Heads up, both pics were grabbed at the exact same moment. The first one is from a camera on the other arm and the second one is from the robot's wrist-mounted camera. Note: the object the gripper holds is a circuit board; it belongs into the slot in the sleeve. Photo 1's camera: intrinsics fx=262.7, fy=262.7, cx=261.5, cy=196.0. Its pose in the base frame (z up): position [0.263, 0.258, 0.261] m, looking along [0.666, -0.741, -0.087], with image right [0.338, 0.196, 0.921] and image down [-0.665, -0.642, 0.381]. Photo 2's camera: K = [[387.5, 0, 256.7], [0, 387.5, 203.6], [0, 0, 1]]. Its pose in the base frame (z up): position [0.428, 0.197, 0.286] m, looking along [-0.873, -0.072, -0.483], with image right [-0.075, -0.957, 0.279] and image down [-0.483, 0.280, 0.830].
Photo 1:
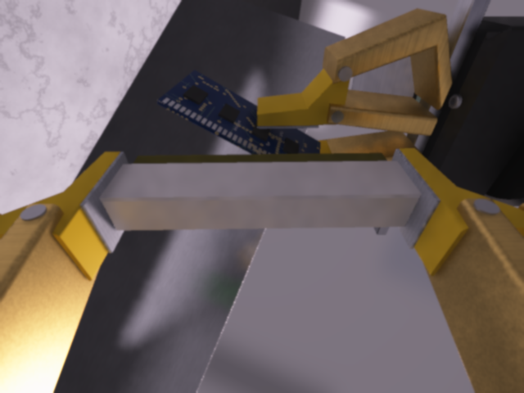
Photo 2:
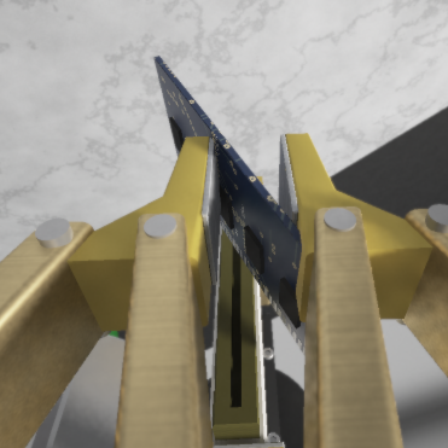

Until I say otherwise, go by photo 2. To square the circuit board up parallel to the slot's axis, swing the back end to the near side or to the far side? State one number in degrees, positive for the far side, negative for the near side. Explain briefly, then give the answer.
If it were straight, the circuit board would be seen about 44° from end-on
It's seen about 34° from end-on
Its back end leans 44 - 34 = 10° to the near side, so its leading end points to the far side
Answer: +10
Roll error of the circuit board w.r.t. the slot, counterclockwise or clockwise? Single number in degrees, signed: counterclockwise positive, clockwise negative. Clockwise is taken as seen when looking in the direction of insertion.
+28
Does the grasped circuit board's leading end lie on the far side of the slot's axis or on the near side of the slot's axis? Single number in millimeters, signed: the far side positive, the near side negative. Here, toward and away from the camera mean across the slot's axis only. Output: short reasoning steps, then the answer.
Photo 2: leading end at (233, 240), slot at (236, 266)
Photo 1: leading end at (252, 153), slot at (260, 165)
Let g be the gap along the axis, d the offset away from photo 2's camera, and s the offset to the right in photo 2
s ≈ -0.2 mm
In photo 2 it looks 6.8 mm out along the axis: 0.65 g + 0.76 d = 6.8
In photo 1 it looks -2.7 mm across the axis (right is positive): -1.0 d - 0.06 s = -2.7
Solving: g = 7.3 mm, d = 2.7 mm
Answer: +2.7
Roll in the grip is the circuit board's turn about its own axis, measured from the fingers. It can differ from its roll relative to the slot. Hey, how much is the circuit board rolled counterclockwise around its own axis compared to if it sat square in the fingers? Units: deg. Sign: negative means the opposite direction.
+28
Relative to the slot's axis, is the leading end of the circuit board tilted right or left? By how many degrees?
1° right
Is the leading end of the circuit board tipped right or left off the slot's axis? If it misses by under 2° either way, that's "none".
none
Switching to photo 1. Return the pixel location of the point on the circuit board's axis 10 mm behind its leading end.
(257, 139)
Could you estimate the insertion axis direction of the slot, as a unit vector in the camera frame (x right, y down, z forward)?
[0.01, 0.65, -0.76]
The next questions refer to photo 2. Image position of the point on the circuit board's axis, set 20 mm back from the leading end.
(227, 190)
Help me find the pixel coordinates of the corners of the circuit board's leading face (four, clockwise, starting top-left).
(179, 162), (184, 161), (311, 354), (305, 358)
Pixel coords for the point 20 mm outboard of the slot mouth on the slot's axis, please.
(232, 211)
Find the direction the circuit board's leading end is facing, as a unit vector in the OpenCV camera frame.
[0.02, 0.64, 0.77]
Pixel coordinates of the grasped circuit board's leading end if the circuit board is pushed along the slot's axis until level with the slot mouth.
(235, 259)
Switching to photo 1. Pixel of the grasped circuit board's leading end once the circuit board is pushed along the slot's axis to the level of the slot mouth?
(252, 164)
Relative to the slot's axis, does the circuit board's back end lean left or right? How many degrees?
10° right
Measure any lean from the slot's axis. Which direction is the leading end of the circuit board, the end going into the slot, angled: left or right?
left
